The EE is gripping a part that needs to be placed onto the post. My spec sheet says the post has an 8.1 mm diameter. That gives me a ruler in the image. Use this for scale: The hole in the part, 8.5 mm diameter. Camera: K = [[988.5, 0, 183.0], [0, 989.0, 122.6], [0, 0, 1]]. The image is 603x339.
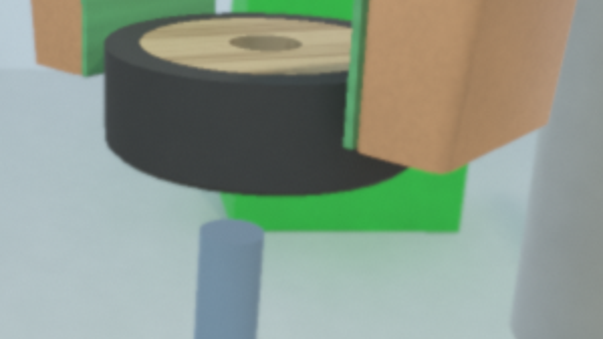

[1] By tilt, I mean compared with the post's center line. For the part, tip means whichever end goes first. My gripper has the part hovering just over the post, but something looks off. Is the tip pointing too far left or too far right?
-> Too far right.

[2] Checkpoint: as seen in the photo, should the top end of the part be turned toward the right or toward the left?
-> right

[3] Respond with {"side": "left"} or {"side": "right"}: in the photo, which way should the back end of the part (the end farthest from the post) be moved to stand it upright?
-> {"side": "right"}

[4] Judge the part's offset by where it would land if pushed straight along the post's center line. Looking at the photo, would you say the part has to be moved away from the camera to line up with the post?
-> Yes

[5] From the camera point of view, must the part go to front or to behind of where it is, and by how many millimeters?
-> To behind, 2.2 mm

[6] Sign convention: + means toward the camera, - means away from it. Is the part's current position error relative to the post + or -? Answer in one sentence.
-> The error is +.

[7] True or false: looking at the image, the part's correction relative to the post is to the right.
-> False

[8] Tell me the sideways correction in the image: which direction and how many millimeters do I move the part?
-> Left, 2.8 mm

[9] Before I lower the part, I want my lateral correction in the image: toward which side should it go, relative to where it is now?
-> The left.
